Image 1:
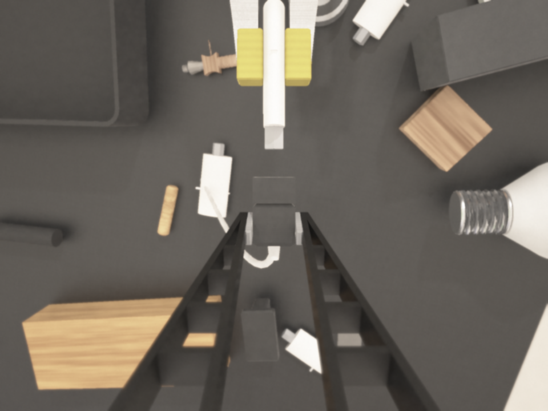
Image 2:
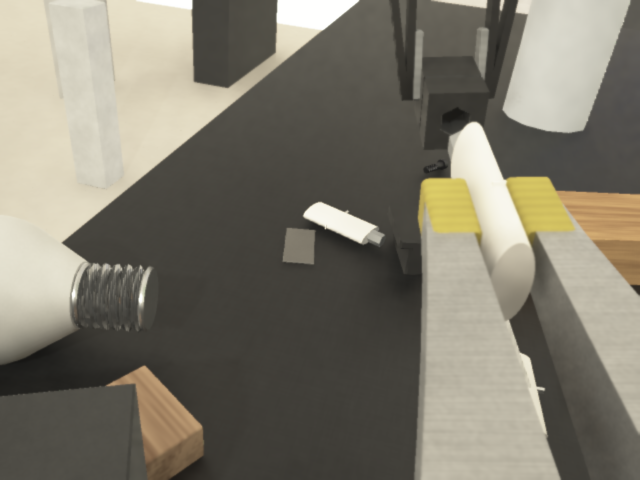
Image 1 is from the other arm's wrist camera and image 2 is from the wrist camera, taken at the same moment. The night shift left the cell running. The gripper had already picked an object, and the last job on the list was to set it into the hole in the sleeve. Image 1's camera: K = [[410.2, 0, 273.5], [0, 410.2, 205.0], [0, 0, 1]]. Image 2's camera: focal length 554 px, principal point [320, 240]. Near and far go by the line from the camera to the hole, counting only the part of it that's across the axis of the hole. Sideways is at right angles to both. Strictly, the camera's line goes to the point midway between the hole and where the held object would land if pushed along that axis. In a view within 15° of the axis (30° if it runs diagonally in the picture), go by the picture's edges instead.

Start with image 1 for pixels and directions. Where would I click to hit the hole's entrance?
[273, 177]
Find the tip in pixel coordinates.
[274, 149]
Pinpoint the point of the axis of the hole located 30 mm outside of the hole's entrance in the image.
[273, 92]
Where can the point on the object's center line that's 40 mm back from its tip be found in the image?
[274, 34]
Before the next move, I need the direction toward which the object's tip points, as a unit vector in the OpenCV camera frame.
[0.00, 1.00, 0.08]
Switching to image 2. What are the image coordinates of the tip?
[462, 142]
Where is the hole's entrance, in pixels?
[455, 122]
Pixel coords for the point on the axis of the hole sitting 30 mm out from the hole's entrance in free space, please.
[478, 190]
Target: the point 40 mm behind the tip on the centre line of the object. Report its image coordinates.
[499, 253]
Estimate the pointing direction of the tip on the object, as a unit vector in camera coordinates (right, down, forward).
[0.03, -0.64, 0.76]
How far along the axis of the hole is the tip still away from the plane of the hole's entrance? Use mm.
10 mm
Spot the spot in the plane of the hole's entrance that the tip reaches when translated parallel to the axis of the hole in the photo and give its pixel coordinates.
[455, 122]
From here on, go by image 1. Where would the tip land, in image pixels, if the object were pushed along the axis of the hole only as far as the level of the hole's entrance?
[274, 177]
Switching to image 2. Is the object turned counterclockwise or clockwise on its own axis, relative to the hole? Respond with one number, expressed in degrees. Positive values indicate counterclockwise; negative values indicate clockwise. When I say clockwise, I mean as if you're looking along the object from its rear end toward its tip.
0
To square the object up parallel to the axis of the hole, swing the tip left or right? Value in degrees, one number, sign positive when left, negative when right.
0
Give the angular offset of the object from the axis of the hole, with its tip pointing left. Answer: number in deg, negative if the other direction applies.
0
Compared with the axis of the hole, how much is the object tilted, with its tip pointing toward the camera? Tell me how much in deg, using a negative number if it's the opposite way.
0
